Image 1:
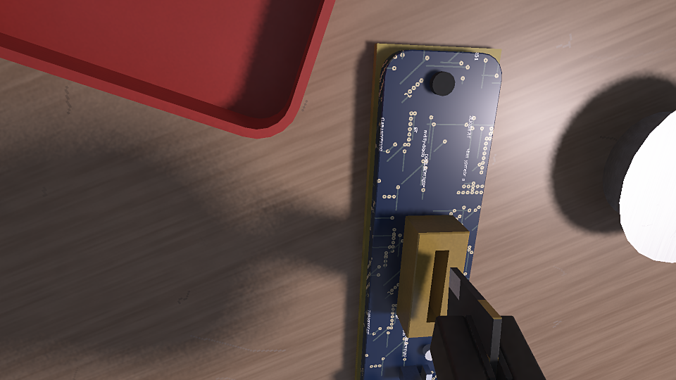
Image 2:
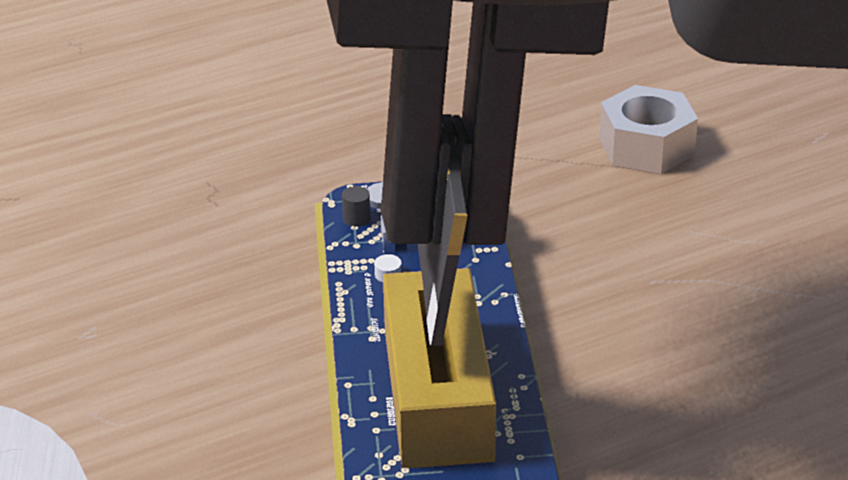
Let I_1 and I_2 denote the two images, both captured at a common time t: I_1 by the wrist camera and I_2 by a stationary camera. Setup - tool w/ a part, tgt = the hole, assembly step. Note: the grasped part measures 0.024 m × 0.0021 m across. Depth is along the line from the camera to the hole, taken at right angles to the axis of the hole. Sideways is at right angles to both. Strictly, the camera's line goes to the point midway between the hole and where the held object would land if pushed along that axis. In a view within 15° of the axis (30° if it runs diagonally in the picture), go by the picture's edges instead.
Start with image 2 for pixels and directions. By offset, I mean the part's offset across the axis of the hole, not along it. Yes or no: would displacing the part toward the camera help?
Yes

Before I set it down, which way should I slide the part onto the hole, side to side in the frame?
Right

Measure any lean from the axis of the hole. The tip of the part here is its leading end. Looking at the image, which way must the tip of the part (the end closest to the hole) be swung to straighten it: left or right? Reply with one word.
right

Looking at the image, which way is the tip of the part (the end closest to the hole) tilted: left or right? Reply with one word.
left

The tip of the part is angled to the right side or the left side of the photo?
It is angled to the left side.

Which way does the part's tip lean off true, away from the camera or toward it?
Away

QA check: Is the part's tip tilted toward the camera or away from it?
The tip is tilted 9° away from the camera.
